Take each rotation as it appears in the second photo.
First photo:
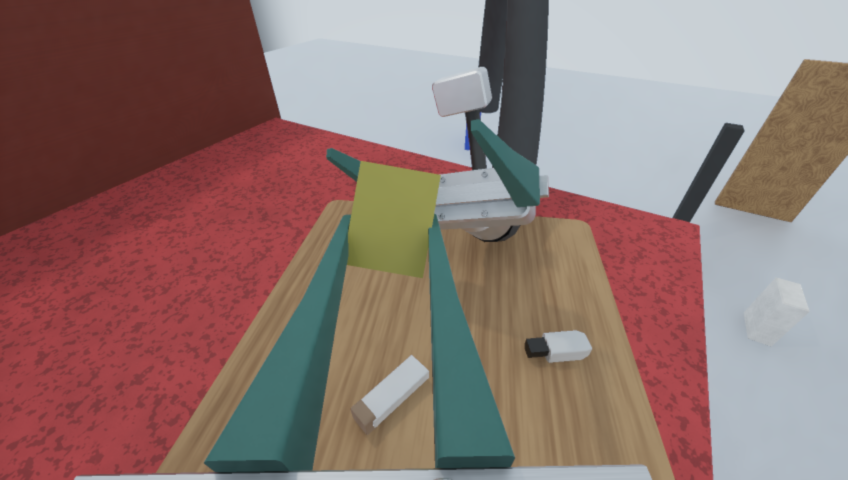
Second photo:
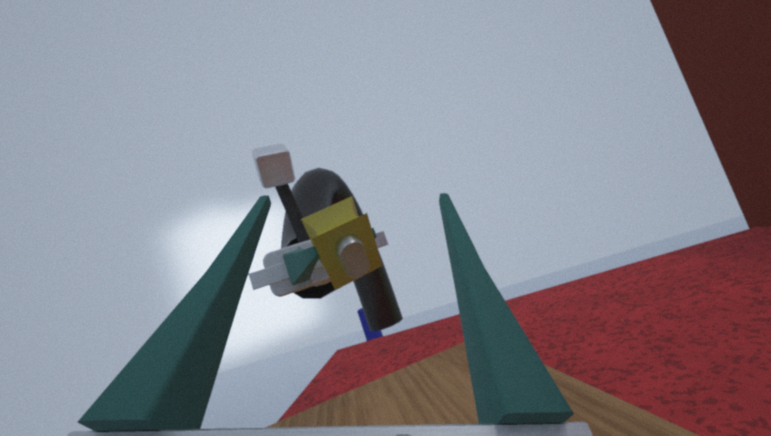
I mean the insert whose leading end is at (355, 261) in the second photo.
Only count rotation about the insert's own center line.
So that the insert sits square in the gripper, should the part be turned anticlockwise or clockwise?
clockwise
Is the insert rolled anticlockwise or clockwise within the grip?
anticlockwise
